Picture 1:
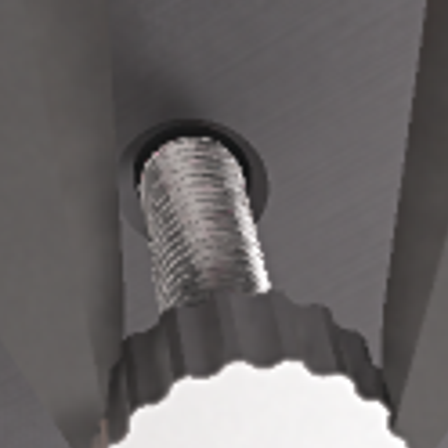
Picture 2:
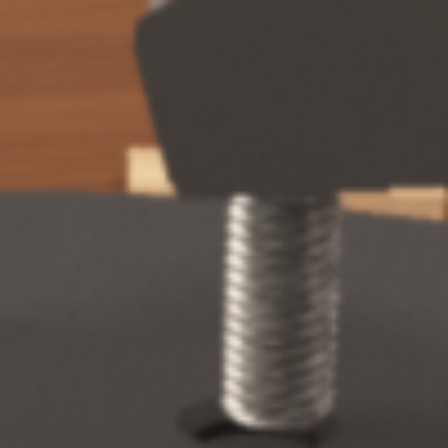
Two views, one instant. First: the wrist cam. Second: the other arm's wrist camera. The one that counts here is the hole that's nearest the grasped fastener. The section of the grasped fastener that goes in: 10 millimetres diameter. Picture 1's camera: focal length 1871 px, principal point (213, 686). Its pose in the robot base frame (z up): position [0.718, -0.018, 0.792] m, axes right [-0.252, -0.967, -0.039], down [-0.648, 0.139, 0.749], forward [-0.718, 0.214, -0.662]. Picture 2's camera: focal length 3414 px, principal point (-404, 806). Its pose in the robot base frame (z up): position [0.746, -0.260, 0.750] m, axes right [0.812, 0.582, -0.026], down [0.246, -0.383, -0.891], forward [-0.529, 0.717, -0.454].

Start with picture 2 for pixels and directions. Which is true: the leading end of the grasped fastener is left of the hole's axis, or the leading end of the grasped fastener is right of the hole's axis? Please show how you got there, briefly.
Tip at (277, 405), hole at (258, 423)
Gap along the axis ≈ 2.3 mm
Pushed straight in, it lands at (275, 429)
Its miss has a component of 17.9 px right
Scale that way ≈ 11.06 px/mm
Offset = 17.9 / 11.06 = 1.6 mm
=> Right
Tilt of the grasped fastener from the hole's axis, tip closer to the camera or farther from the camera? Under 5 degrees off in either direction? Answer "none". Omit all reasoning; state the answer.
Farther
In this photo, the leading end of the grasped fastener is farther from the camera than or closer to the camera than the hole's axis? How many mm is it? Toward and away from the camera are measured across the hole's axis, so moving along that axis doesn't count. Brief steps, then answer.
Picture 2: tip at (277, 405), hole at (258, 423)
Picture 1: tip at (190, 182), hole at (191, 187)
Let g be the gap along the axis, d the offset away from picture 2's camera, and s the offset to the right in picture 2
s ≈ 1.6 mm
In picture 2 it looks 1.7 mm out along the axis: 0.94 g + 0.35 d = 1.7
In picture 1 it looks -0.1 mm across the axis (right is positive): -0.73 d - 0.69 s = -0.1
Solving: g = 2.3 mm, d = -1.4 mm
=> Closer, 1.4 mm
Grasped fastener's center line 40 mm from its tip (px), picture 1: (240, 430)
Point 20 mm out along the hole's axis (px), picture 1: (180, 315)
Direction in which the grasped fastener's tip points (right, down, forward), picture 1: [-0.11, -0.69, 0.72]
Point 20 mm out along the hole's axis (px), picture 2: (271, 213)
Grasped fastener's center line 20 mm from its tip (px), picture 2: (284, 206)
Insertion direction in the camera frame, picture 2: [0.03, 0.89, 0.45]
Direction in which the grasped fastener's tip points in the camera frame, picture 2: [0.08, 0.80, 0.59]
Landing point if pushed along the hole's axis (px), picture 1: (191, 168)
